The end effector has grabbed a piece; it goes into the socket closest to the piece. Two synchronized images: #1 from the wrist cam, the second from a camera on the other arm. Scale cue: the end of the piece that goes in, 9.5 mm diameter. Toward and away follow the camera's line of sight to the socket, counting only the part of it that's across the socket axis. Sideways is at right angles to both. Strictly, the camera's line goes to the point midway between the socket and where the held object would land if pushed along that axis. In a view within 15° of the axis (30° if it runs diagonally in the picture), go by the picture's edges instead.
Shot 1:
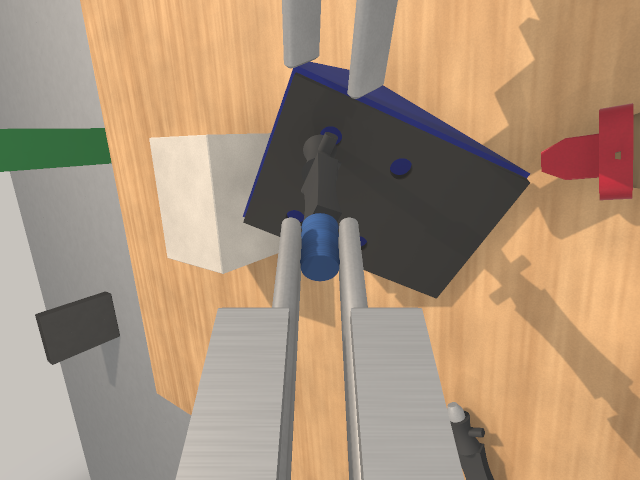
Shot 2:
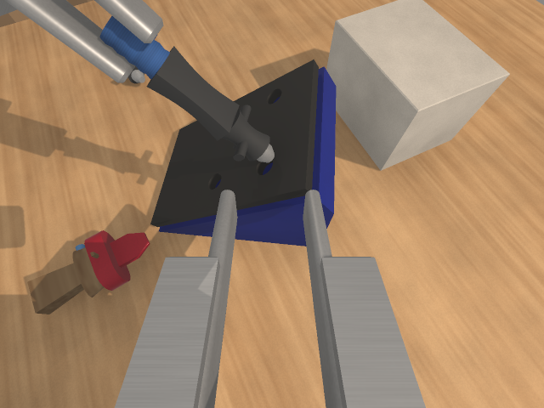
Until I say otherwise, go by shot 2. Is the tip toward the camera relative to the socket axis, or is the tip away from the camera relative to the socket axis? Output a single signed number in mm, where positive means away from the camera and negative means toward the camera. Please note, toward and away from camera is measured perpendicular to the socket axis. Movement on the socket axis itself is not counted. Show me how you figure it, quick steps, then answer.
Shot 2: tip at x=270, y=157, socket at x=264, y=165
Shot 1: tip at x=320, y=141, socket at x=330, y=138
Let g be the gap along the axis, d the offset away from shot 2's camera, and s the offset downward in shot 2
s ≈ -4.9 mm
In shot 2 it looks 0.1 mm out along the axis: 0.78 g + 0.63 d + 0.01 s = 0.1
In shot 1 it looks -4.3 mm across the axis (right is positive): 0.56 d + 0.83 s = -4.3
Solving: g = 0.5 mm, d = -0.4 mm
Answer: -0.4
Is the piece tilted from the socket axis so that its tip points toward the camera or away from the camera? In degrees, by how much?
11° toward
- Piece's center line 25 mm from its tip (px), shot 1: x=320, y=171
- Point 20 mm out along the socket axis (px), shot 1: x=327, y=153
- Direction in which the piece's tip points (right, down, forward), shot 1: [0.00, -0.68, 0.74]
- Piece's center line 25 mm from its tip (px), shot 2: x=231, y=125
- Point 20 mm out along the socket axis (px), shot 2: x=237, y=143
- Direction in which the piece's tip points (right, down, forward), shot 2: [0.68, 0.47, 0.56]
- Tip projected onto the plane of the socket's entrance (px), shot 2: x=271, y=158
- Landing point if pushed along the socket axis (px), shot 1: x=320, y=140
